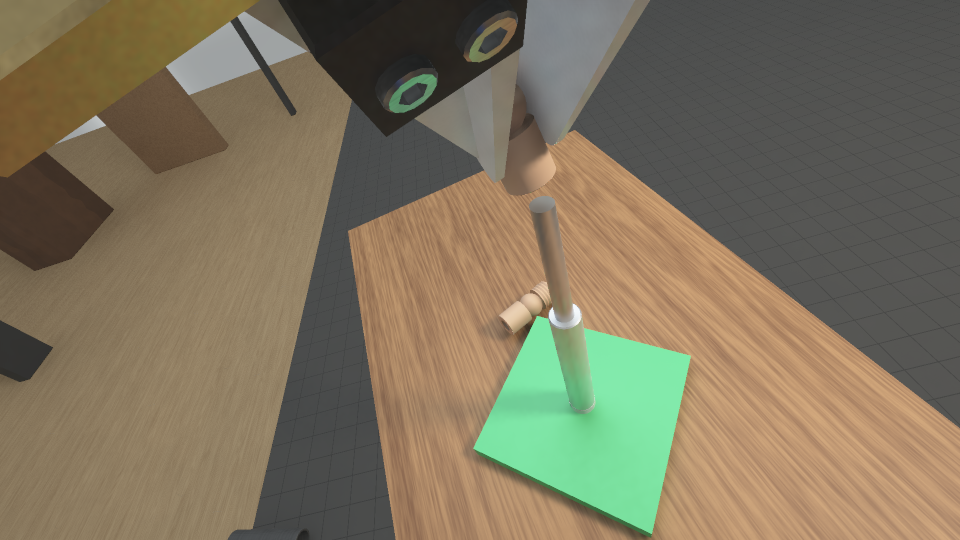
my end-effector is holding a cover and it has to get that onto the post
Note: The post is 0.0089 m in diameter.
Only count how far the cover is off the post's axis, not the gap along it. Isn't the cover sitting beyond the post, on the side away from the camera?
Yes
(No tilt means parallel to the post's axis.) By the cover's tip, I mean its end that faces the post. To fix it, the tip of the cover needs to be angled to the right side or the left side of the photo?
It needs to be angled to the left side.
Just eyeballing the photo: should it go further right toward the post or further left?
It should go further right.
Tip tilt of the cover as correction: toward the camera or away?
As correction, the tip should be tilted 7° away from the camera.
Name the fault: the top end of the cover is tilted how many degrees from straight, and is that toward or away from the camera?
7 degrees away from the camera
